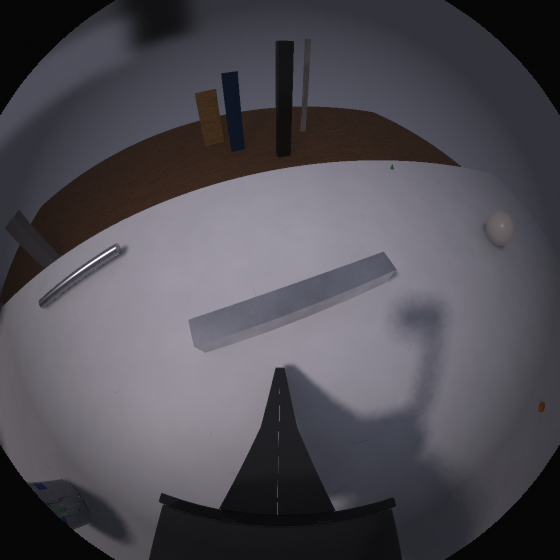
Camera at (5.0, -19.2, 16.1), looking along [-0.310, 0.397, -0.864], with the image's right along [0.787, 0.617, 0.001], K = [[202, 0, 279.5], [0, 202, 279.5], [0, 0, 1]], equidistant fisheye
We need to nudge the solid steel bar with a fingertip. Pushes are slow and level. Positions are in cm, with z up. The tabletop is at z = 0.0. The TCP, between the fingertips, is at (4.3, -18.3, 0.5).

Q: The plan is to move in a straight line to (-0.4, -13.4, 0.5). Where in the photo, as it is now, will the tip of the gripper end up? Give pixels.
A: (271, 291)

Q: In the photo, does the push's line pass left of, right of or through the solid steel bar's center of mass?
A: Left of it

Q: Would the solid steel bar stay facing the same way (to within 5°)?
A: No.

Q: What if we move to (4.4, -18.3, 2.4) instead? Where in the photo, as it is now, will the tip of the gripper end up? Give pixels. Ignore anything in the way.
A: (280, 370)

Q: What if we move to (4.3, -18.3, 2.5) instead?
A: (280, 370)
